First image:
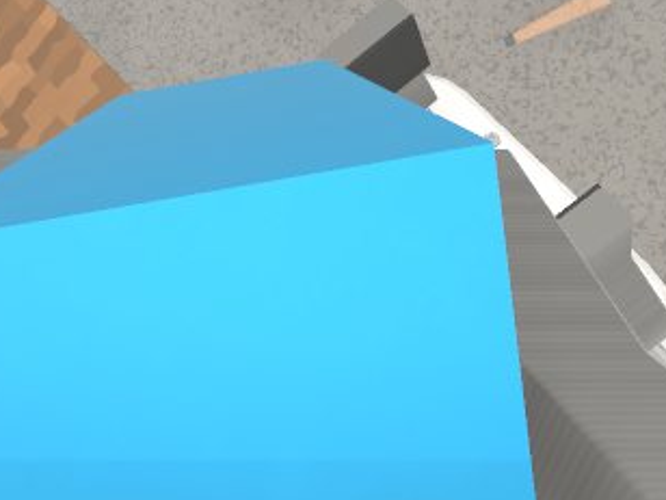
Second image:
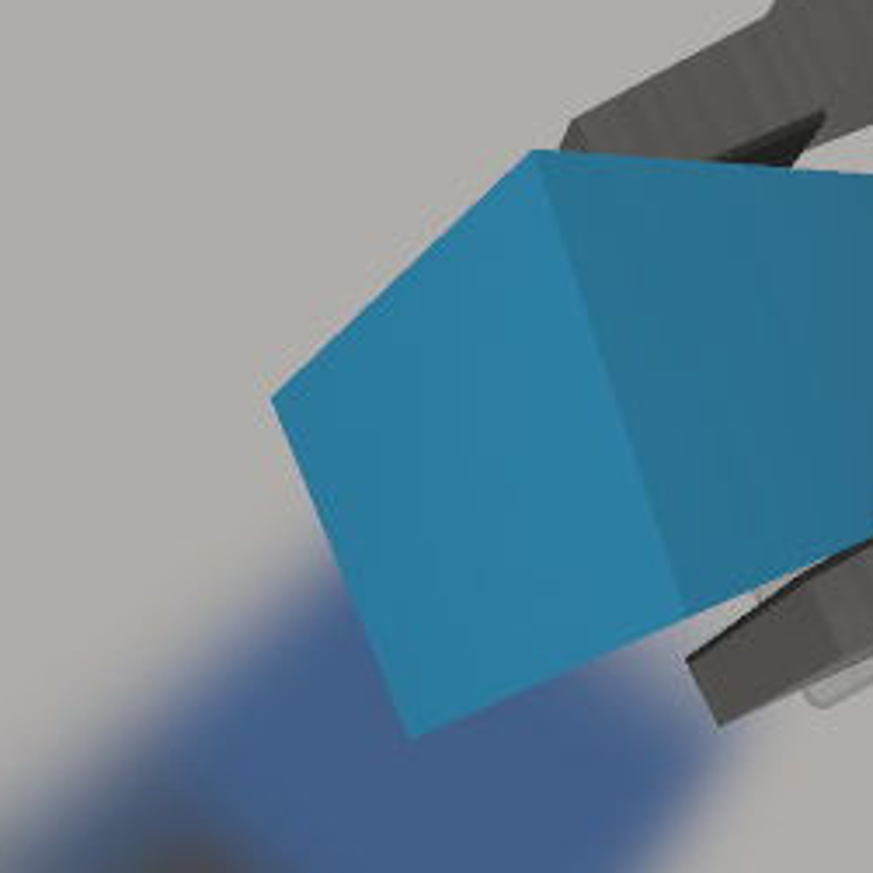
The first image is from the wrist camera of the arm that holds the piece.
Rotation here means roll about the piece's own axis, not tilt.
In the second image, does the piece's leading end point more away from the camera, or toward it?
Toward
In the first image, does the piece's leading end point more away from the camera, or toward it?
Away
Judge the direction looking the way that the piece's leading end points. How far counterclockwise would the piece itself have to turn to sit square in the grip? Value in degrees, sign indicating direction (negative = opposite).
-10
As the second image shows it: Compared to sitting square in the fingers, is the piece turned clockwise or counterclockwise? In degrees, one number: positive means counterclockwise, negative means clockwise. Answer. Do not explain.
-10
